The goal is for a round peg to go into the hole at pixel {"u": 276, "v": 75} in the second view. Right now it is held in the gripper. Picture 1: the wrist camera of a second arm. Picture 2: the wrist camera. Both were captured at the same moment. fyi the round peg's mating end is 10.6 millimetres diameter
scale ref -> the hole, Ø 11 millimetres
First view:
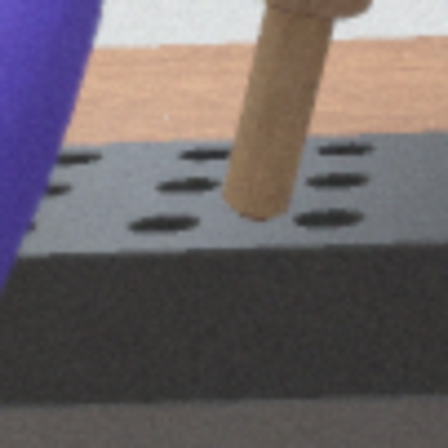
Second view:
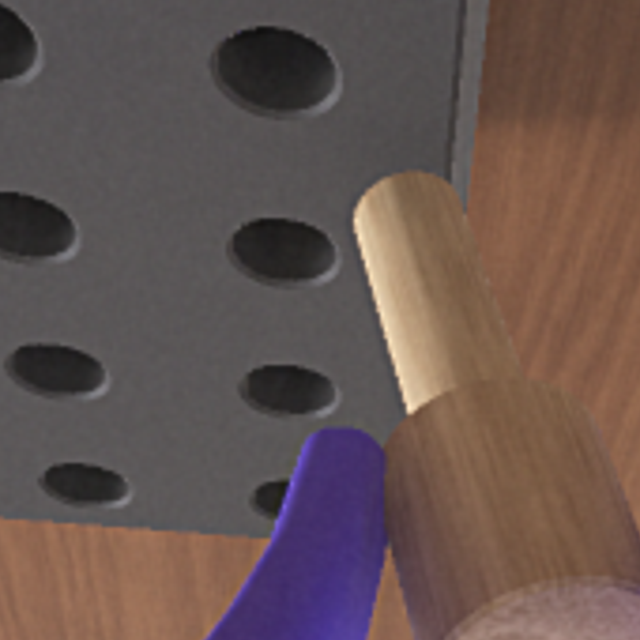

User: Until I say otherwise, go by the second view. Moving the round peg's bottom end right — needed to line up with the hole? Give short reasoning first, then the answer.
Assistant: Tip at [405, 207], hole at [276, 75]
Gap along the axis ≈ 5.1 mm
Pushed straight in, it lands at [408, 166]
Its miss has a component of 140.8 px right
Scale that way ≈ 10.64 px/mm
Offset = 140.8 / 10.64 = 13.2 mm
So: No

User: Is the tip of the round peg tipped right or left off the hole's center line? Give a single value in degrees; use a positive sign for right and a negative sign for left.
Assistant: -13

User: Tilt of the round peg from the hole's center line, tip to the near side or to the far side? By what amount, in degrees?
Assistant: 18° to the far side

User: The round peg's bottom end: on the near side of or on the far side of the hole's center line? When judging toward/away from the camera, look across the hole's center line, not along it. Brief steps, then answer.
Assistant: The second view: tip at [405, 207], hole at [276, 75]
The first view: tip at [253, 209], hole at [329, 218]
Let g be the gap along the axis, d the offset away from the second view's camera, and s the offset to the right in the second view
s ≈ 13.2 mm
In the second view it looks 10.0 mm out along the axis: 0.74 g + 0.67 d - 0.03 s = 10.0
In the first view it looks -11.7 mm across the axis (right is positive): -0.99 d - 0.13 s = -11.7
Solving: g = 4.9 mm, d = 10.1 mm
So: Far side

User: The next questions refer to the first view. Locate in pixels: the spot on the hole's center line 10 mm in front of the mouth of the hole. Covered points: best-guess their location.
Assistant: [326, 158]

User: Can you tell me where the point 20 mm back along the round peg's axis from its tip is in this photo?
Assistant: [280, 94]

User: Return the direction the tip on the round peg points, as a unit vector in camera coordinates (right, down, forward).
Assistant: [-0.23, 0.89, 0.39]

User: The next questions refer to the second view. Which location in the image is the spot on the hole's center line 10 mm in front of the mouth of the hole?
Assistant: [265, 160]

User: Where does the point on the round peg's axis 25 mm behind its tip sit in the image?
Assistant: [458, 372]

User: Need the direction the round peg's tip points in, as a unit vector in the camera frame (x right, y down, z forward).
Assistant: [-0.26, -0.73, 0.64]

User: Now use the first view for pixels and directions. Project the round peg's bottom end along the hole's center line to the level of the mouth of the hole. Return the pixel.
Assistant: [255, 241]
